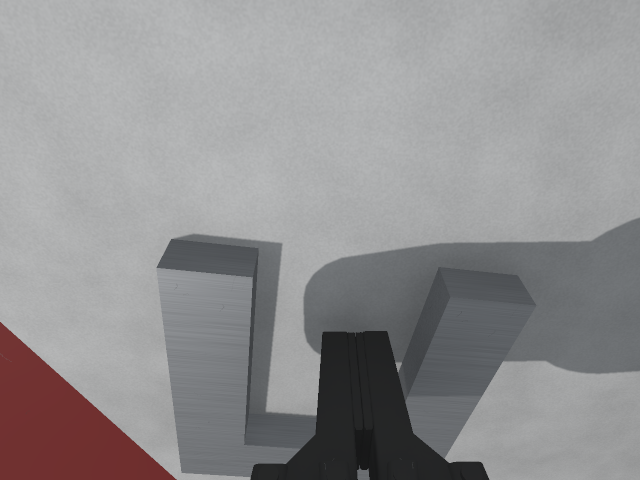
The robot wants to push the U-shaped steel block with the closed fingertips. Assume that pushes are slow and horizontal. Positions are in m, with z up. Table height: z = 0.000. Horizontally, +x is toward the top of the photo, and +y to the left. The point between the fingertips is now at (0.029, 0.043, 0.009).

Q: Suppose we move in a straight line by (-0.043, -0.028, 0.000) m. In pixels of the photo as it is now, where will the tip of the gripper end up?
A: (420, 427)

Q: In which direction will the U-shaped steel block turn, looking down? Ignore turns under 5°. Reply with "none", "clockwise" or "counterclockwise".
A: clockwise
